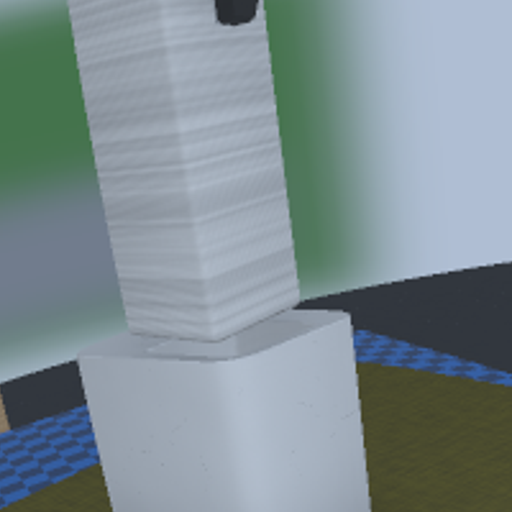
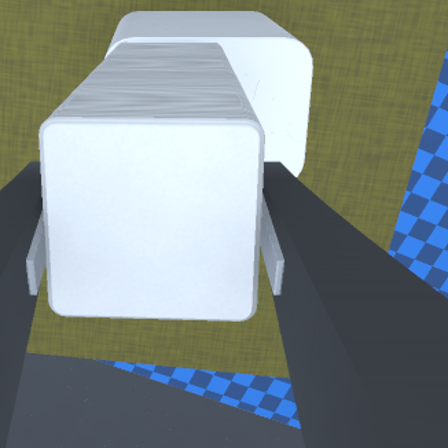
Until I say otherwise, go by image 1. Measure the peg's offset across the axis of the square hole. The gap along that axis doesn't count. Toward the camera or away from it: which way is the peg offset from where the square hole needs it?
Toward
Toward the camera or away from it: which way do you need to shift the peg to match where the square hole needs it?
Away
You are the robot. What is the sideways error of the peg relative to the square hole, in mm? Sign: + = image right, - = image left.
-4 mm
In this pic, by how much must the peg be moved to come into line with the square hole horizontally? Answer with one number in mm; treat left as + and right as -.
-4 mm
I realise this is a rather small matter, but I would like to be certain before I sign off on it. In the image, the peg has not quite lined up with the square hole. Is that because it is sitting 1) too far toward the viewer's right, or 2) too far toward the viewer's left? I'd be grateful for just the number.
2
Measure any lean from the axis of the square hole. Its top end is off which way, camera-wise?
Toward the camera.
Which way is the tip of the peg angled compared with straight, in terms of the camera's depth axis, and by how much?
Away from the camera, 5°
